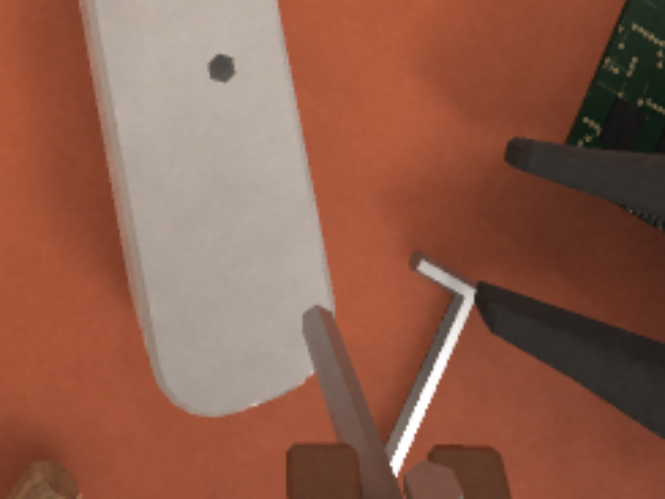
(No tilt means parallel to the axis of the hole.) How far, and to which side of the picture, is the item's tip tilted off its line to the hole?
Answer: 8° to the right

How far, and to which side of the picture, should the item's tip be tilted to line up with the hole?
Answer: 8° to the left

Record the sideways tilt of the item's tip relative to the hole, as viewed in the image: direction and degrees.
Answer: Right, 8°

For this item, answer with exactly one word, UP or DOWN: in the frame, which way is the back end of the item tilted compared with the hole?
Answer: DOWN

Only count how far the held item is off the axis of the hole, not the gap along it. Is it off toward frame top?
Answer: No

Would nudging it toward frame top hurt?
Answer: No

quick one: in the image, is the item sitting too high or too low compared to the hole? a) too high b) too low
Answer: b

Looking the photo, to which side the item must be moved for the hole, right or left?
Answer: Left

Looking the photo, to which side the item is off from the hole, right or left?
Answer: Right

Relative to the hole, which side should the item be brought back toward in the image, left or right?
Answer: Left
